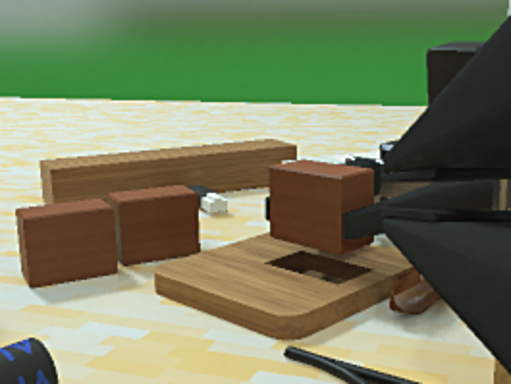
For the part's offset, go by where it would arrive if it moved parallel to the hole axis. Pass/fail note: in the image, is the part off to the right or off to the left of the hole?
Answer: Off to the right
